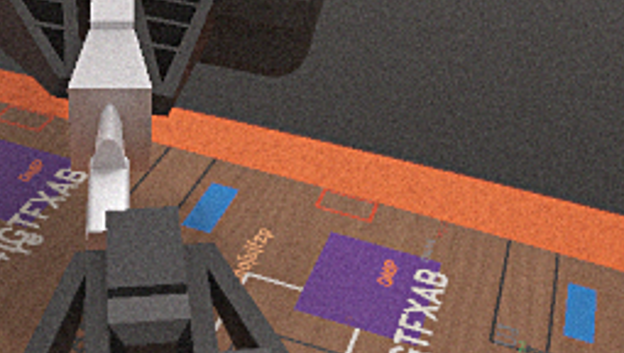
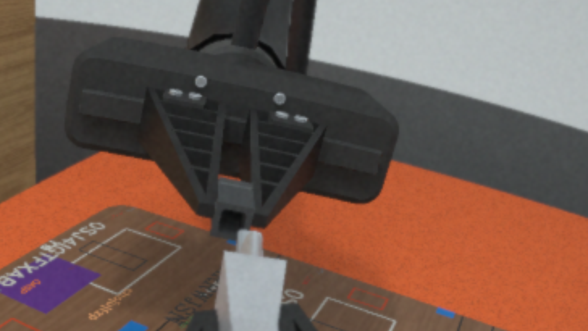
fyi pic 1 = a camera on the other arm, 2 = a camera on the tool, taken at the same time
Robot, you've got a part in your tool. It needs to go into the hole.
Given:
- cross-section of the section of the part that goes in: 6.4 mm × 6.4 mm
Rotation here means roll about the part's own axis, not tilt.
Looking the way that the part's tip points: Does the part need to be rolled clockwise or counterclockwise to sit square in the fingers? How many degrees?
14 degrees counterclockwise

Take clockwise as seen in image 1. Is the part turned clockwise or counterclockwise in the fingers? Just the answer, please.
Counterclockwise
